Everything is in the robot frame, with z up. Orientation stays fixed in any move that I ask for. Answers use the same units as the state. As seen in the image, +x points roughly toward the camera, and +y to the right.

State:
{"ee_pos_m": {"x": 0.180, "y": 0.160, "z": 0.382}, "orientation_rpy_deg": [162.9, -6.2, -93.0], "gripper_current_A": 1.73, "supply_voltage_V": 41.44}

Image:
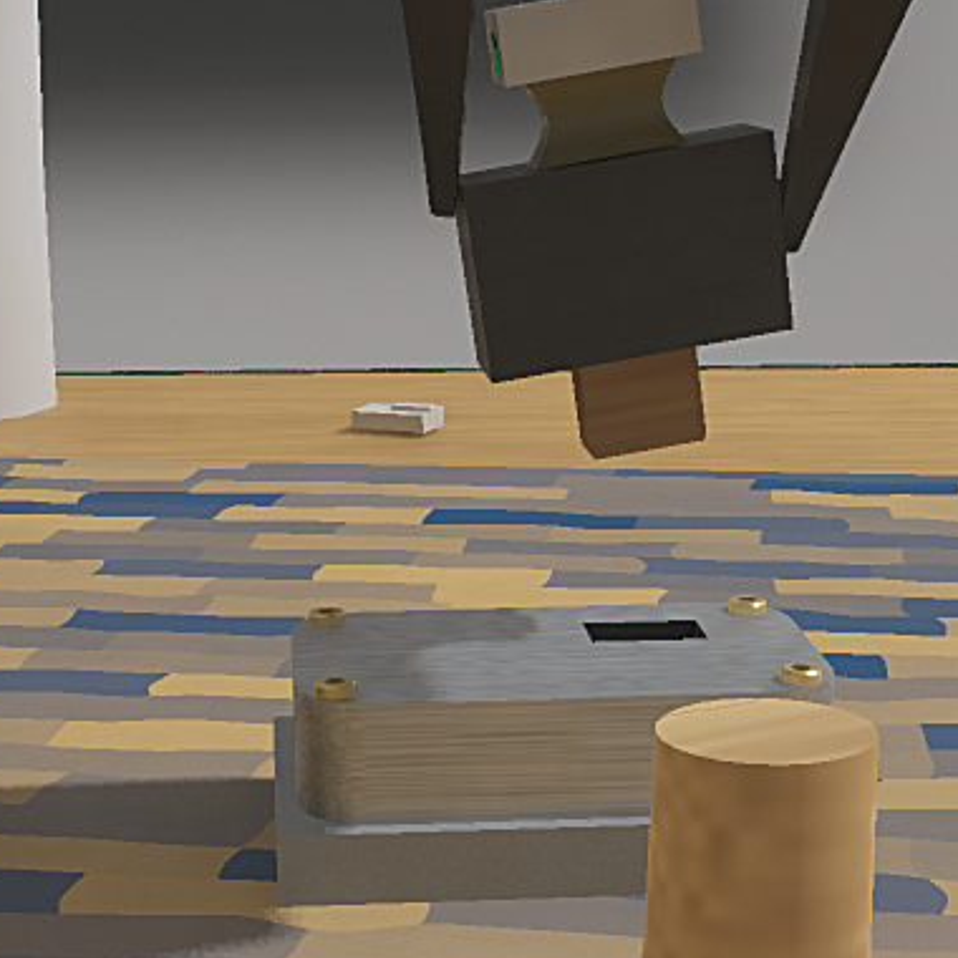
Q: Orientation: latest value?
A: [162.9, -6.2, -93.0]
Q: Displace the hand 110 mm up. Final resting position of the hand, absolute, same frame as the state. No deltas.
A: {"x": 0.180, "y": 0.160, "z": 0.492}
